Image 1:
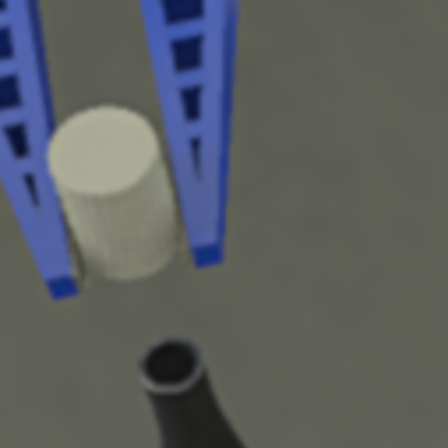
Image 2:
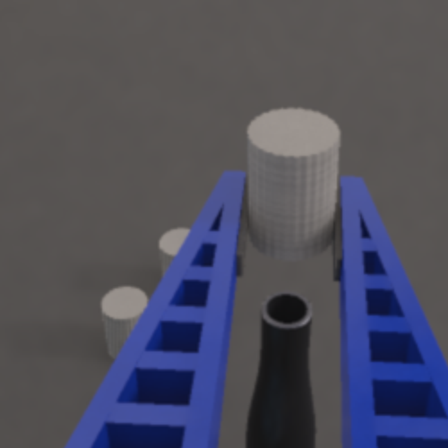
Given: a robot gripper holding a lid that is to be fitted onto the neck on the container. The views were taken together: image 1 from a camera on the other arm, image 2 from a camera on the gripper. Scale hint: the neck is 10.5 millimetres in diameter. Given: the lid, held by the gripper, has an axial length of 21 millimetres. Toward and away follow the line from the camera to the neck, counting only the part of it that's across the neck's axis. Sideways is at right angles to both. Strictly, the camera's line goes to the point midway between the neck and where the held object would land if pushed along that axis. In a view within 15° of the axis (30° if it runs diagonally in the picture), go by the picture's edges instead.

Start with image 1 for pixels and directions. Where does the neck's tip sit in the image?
x=170, y=363
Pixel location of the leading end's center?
x=130, y=237
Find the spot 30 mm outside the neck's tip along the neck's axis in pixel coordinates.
x=131, y=254
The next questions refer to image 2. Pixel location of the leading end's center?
x=291, y=233
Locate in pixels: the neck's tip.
x=286, y=308
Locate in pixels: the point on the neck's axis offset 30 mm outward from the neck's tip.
x=292, y=192
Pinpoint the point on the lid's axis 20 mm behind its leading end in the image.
x=293, y=138
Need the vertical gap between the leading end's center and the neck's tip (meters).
0.026 m
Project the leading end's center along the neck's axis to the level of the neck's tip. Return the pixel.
x=286, y=332
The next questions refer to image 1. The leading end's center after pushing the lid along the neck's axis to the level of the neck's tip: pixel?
x=163, y=330
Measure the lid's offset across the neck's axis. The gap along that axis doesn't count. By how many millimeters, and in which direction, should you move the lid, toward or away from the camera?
6 mm toward the camera
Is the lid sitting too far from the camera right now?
Yes
